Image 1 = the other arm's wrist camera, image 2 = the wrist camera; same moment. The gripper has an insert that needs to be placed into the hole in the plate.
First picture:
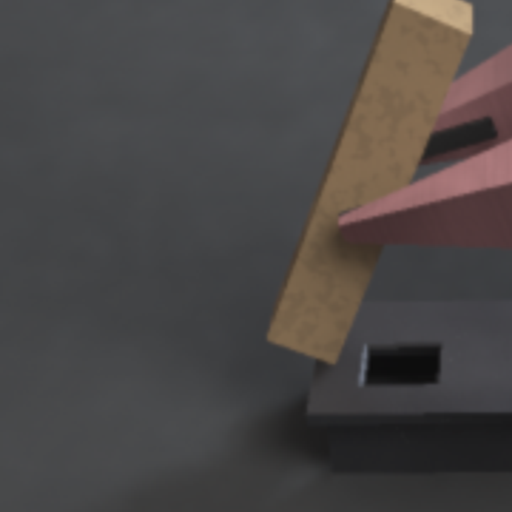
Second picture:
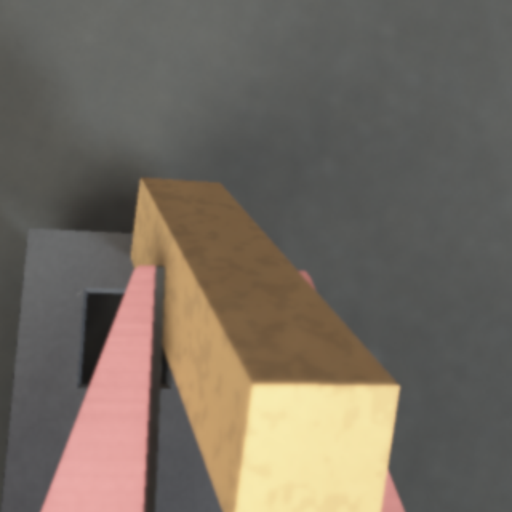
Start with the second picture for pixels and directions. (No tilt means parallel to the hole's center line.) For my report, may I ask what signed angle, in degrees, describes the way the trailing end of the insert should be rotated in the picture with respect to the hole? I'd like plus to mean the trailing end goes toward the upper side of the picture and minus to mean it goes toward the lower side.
+24°
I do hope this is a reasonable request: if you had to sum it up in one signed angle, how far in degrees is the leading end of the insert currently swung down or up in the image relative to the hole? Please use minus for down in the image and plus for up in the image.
+24°
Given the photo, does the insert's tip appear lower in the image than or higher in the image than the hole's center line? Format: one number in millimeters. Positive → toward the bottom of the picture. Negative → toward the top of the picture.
-19
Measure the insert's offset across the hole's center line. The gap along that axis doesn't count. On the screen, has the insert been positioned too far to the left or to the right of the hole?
It has been positioned too far to the right.
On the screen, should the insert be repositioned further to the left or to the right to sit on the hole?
It should be repositioned further to the left.
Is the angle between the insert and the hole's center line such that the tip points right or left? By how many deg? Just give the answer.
0°
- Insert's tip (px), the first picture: x=304, y=333
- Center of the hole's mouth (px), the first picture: x=401, y=363
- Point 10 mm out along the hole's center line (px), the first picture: x=398, y=319
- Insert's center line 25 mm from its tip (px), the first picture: x=345, y=228
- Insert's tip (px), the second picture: x=175, y=219
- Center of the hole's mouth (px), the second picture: x=127, y=338
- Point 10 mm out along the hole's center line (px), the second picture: x=137, y=338
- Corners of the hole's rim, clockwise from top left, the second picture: x=87, y=291, x=171, y=294, x=167, y=384, x=80, y=384
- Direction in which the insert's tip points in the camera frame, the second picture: [-0.24, -0.10, 0.97]
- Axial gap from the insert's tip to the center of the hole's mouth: 3 mm
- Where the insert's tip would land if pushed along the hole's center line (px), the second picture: x=172, y=221
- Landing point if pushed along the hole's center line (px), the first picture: x=305, y=347
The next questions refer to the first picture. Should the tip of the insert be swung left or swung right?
It should be swung right.
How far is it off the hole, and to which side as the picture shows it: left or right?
19 mm to the left
